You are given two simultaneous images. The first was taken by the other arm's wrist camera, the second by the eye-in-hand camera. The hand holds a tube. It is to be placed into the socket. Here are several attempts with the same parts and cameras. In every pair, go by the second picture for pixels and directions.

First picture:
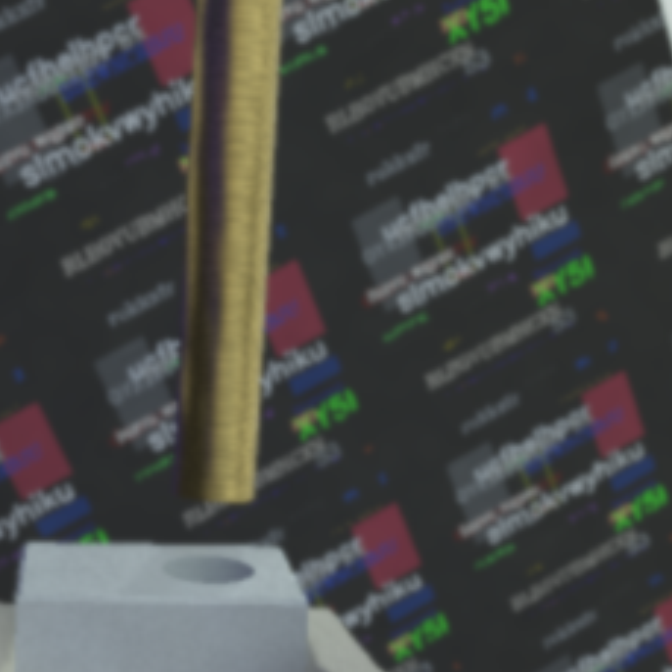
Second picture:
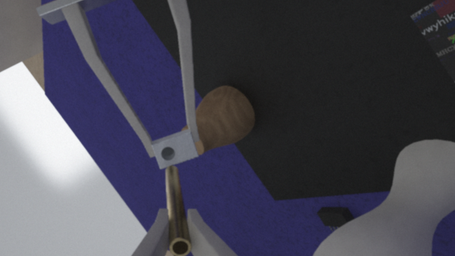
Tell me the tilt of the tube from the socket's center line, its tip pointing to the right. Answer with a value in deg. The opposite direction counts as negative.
0
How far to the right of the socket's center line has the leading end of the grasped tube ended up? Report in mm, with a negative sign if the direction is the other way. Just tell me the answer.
3
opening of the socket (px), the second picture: (168, 153)
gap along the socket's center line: 6 mm

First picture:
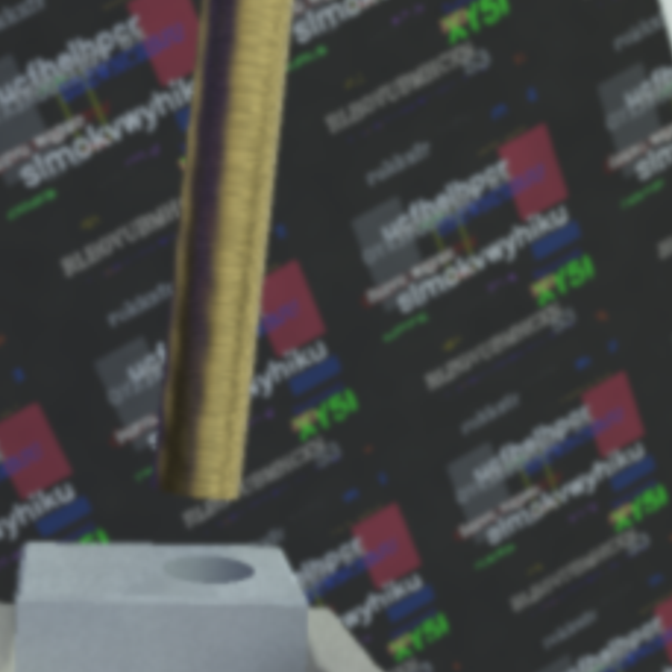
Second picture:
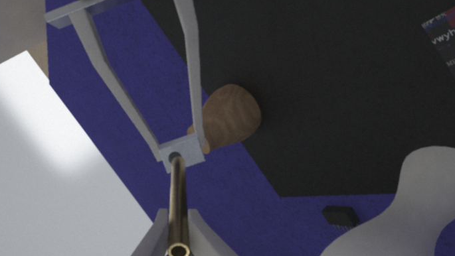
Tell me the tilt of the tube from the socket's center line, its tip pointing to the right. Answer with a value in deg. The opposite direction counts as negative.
4
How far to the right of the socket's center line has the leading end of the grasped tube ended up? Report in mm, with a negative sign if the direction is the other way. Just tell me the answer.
2
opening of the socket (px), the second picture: (175, 158)
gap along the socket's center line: 9 mm

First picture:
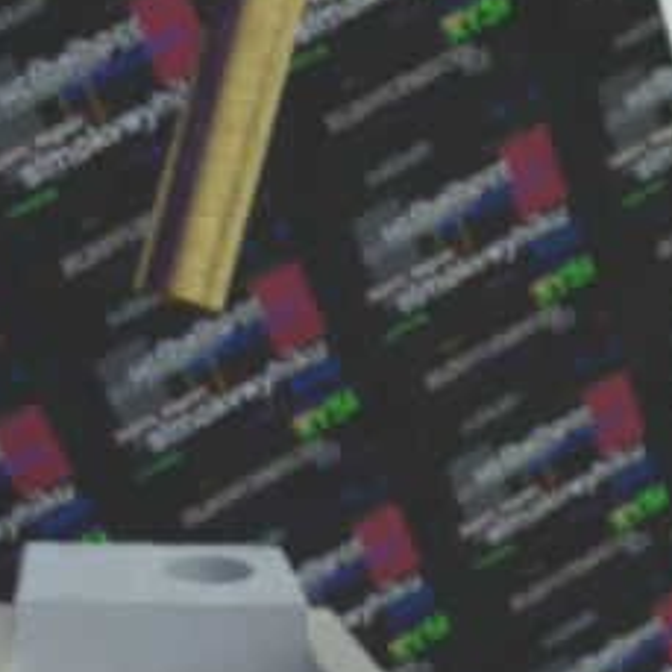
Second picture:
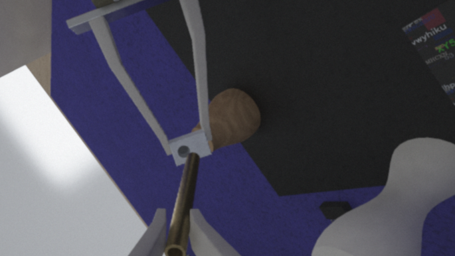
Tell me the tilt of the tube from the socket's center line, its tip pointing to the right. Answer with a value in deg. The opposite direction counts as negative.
10
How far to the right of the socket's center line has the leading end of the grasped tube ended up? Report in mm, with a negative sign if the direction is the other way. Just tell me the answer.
5
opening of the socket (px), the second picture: (183, 151)
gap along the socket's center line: 31 mm

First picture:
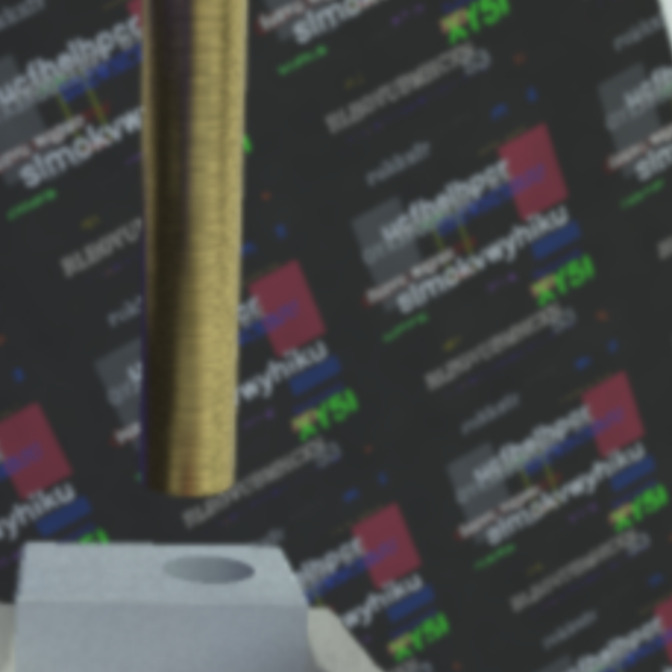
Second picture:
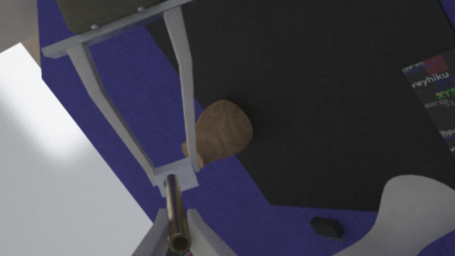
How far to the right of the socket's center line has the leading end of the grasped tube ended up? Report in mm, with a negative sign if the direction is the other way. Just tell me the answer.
2
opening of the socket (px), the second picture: (170, 183)
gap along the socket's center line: 12 mm

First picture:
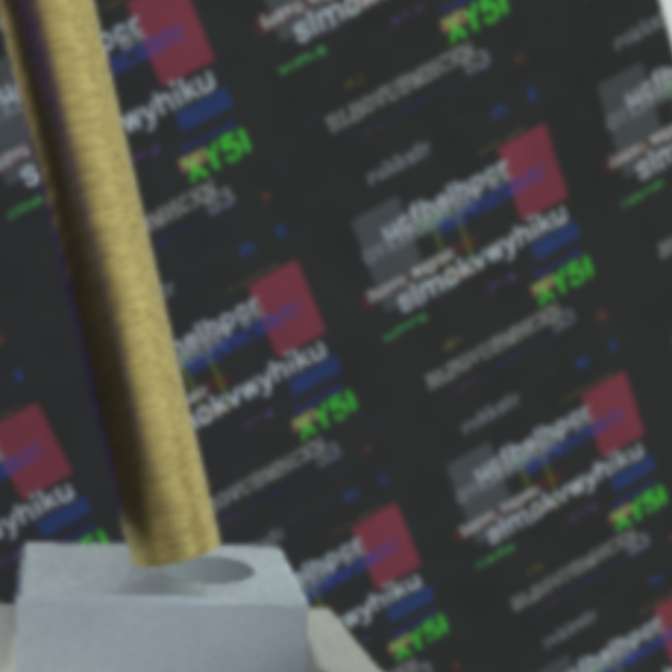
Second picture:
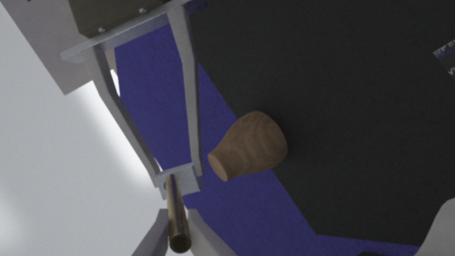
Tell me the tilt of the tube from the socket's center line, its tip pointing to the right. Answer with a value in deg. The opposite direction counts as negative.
-15
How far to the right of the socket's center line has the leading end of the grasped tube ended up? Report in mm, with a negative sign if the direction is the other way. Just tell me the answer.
2
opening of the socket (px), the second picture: (170, 186)
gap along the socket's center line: 3 mm

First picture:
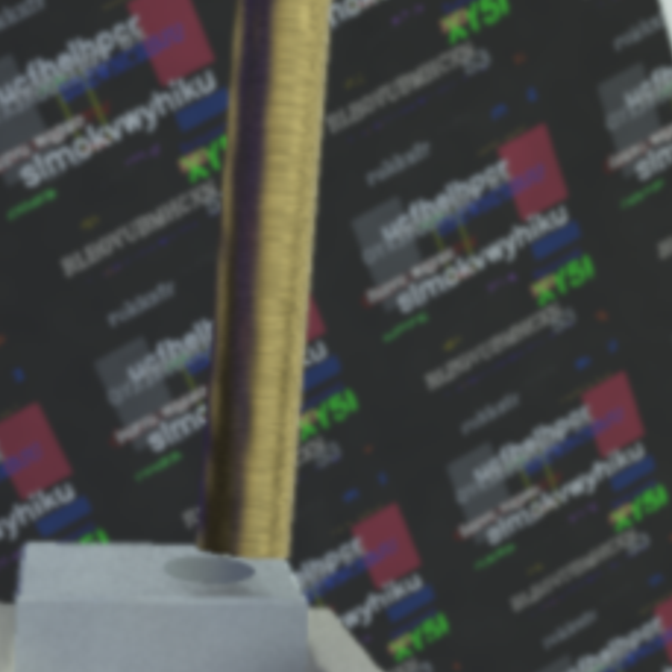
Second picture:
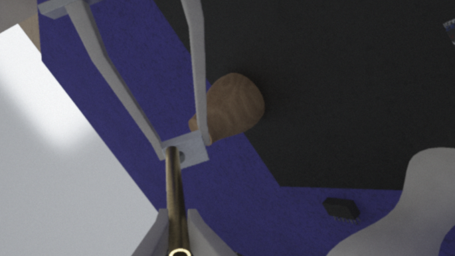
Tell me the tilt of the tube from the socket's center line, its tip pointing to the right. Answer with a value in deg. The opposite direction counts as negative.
1
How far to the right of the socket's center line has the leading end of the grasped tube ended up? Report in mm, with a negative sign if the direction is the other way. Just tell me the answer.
-4
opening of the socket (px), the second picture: (178, 157)
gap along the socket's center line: 4 mm
